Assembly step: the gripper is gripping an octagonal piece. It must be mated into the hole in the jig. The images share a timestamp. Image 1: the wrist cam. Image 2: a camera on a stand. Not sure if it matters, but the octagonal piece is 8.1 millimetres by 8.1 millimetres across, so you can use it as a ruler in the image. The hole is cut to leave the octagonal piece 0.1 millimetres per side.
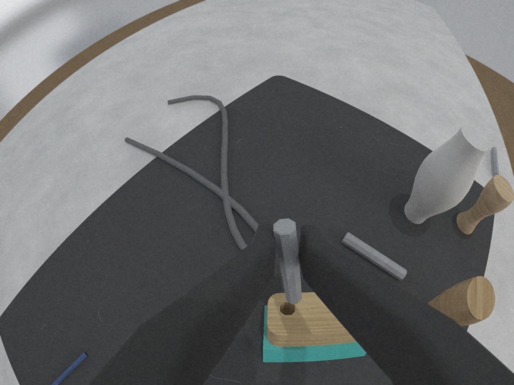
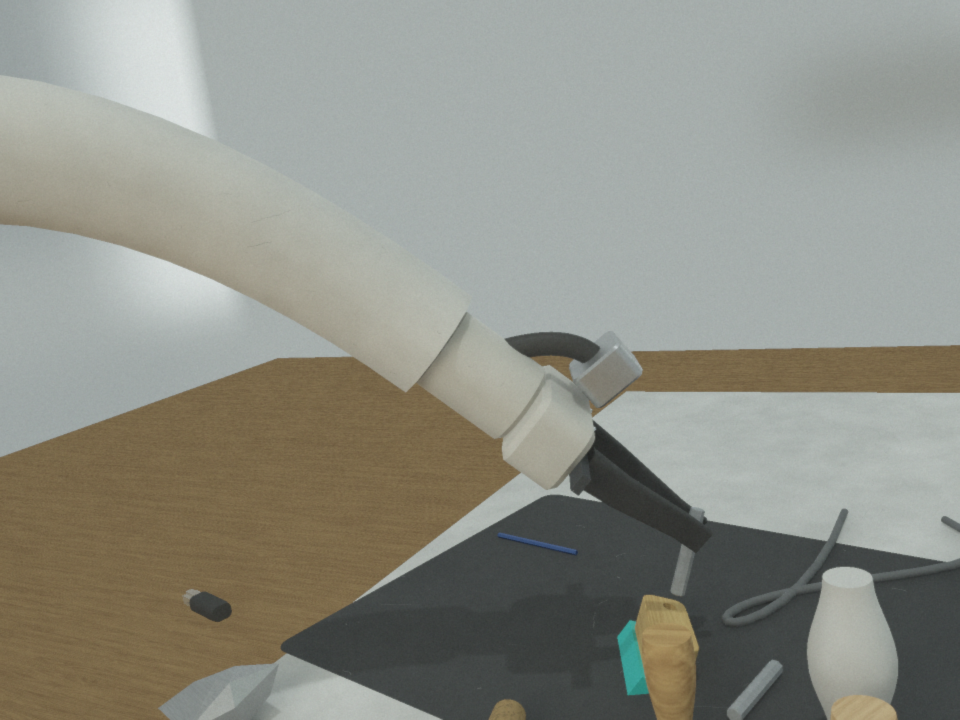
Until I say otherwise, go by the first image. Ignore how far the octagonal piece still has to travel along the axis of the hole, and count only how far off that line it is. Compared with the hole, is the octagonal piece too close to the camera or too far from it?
Too far
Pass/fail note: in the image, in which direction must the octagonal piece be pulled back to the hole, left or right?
Left
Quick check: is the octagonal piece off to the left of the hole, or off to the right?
It's off to the right.
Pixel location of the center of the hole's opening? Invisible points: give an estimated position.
x=287, y=308
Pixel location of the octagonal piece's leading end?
x=294, y=297
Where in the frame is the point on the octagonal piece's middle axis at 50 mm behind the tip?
x=285, y=232
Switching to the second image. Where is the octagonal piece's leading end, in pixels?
x=677, y=594
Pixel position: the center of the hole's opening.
x=669, y=606
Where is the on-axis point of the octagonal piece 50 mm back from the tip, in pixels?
x=696, y=514
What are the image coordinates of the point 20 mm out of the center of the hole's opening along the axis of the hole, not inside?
x=678, y=576
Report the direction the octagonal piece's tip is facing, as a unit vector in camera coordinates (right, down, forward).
[-0.22, 0.97, 0.07]
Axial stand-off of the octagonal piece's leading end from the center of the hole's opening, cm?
1.03 cm
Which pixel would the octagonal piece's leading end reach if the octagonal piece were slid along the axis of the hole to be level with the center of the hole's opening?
x=672, y=609
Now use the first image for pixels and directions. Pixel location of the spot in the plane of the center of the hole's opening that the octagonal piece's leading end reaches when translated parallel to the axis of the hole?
x=292, y=306
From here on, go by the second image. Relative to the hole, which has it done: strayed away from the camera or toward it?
toward
